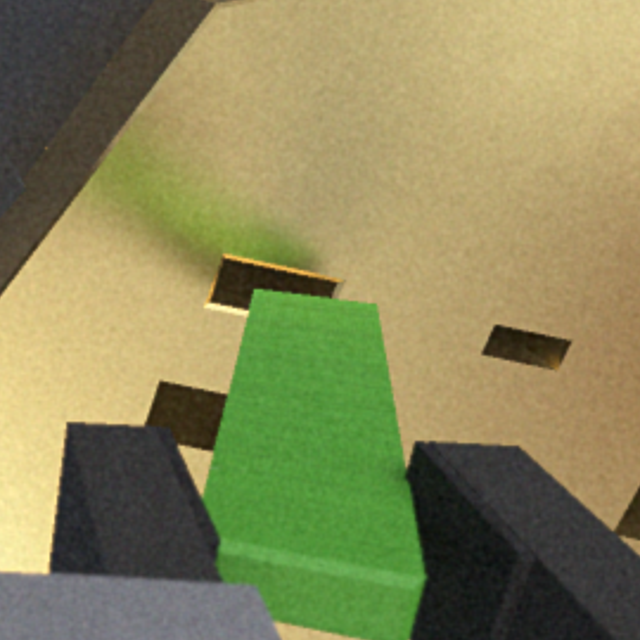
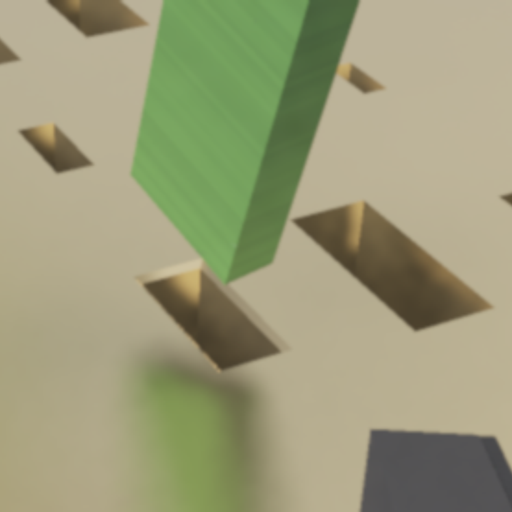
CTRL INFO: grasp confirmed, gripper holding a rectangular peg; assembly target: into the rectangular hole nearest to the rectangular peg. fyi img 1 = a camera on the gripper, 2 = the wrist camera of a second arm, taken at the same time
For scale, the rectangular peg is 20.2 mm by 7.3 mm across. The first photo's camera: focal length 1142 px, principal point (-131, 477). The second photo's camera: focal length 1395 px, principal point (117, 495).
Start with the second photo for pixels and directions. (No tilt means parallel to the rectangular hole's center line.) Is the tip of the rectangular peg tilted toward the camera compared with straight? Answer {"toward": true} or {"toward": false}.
{"toward": false}
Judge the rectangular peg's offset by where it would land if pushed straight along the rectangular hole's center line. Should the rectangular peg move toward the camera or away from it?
toward
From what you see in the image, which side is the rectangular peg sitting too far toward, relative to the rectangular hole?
The left
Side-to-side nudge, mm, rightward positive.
1.9 mm
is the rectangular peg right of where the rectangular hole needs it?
no
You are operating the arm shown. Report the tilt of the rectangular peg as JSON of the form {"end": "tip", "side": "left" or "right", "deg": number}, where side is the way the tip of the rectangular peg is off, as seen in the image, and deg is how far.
{"end": "tip", "side": "left", "deg": 9}
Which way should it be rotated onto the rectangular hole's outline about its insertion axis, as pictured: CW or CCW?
CW
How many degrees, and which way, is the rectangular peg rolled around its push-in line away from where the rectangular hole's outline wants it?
9° counterclockwise.
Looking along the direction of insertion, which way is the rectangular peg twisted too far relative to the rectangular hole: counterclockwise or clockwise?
counterclockwise
